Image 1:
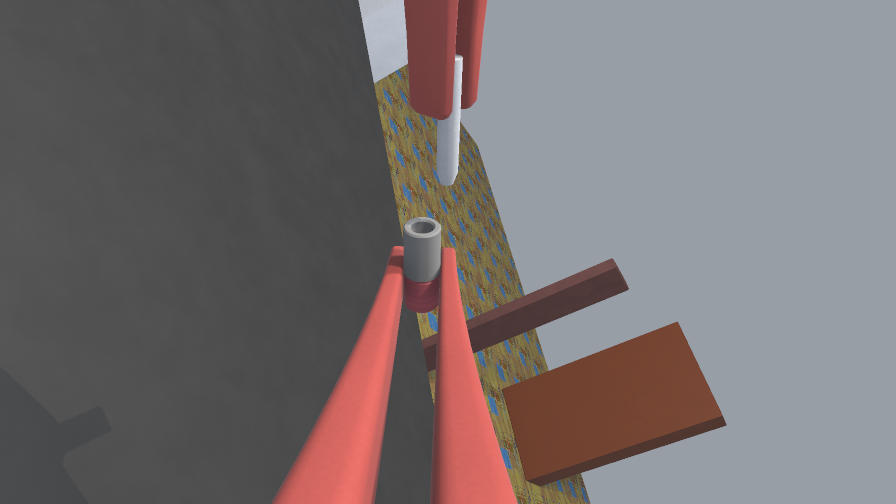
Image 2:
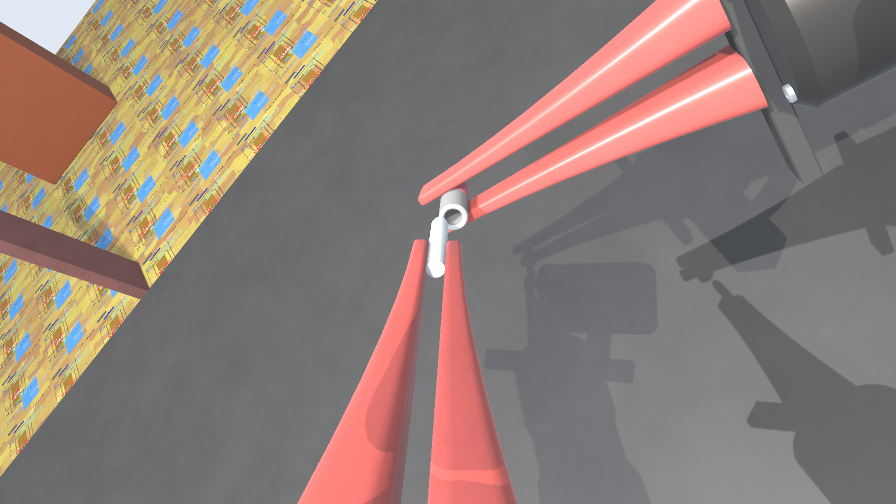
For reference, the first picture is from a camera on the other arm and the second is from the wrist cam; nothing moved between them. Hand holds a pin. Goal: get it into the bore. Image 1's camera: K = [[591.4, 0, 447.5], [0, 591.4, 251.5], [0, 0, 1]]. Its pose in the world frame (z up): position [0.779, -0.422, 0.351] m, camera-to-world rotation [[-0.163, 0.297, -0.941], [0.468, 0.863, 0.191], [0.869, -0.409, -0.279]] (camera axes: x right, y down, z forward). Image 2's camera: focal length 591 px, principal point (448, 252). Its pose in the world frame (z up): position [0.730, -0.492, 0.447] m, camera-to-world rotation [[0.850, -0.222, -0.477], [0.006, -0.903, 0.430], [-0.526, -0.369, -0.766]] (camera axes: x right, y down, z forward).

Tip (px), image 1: (446, 182)
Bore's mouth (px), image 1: (422, 226)
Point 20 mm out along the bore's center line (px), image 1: (422, 148)
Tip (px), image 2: (440, 221)
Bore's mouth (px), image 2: (453, 217)
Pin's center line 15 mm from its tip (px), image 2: (437, 244)
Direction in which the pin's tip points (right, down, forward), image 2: [0.03, -0.47, 0.88]
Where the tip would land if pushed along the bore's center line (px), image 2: (441, 205)
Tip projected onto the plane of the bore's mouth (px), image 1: (445, 225)

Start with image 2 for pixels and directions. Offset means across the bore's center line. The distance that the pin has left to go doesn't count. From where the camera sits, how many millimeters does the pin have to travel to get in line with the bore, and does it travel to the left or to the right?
4 mm, to the right

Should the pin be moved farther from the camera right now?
Yes

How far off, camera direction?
4 mm too close to the camera.

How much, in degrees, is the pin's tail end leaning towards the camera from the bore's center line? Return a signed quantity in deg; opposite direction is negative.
0

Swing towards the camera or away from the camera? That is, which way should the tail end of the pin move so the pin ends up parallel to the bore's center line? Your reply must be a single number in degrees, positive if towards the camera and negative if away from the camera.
0

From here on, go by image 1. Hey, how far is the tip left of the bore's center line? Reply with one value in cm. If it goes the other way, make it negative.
-0.6

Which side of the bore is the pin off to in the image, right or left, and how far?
Right, 6 mm
